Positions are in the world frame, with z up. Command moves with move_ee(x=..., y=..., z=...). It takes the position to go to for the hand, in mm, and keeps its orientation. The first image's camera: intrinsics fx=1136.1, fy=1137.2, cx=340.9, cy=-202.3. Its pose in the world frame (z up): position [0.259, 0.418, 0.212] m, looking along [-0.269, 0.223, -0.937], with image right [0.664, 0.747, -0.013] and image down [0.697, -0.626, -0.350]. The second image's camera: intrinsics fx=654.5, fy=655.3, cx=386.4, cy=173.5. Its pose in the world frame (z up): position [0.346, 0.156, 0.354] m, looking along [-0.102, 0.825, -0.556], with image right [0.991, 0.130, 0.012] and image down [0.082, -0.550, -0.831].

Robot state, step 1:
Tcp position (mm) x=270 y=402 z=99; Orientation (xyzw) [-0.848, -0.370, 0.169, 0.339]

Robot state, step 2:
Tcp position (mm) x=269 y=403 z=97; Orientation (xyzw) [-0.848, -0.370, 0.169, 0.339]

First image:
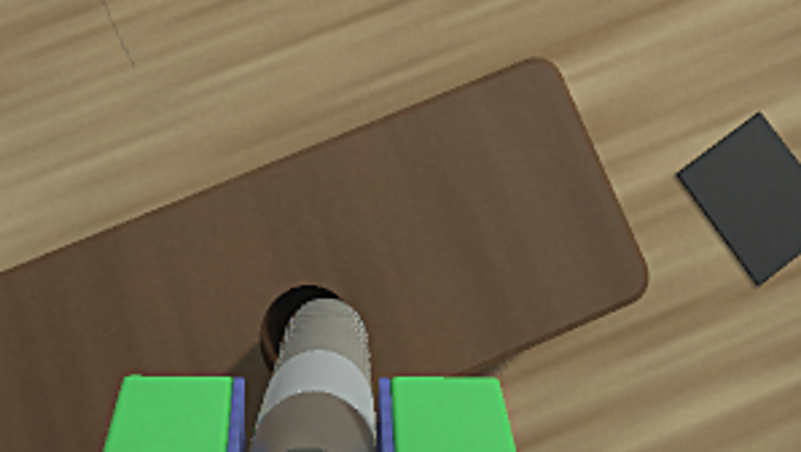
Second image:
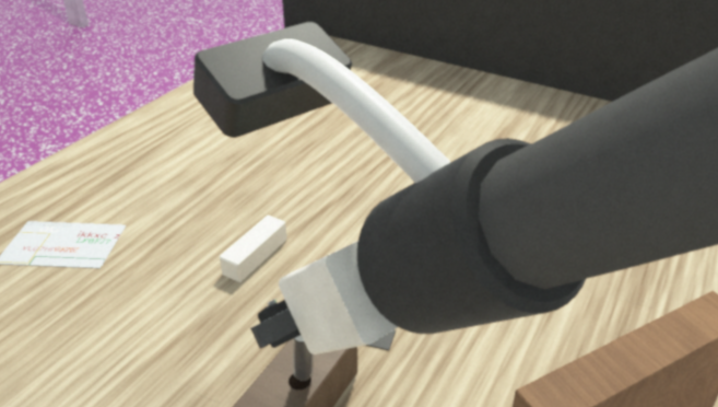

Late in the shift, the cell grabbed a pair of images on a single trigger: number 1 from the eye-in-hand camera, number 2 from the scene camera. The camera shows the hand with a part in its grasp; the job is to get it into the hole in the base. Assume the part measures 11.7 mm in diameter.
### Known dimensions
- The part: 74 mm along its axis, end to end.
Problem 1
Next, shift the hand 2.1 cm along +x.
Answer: move_ee(x=290, y=403, z=97)

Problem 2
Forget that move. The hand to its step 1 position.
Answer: move_ee(x=270, y=402, z=99)
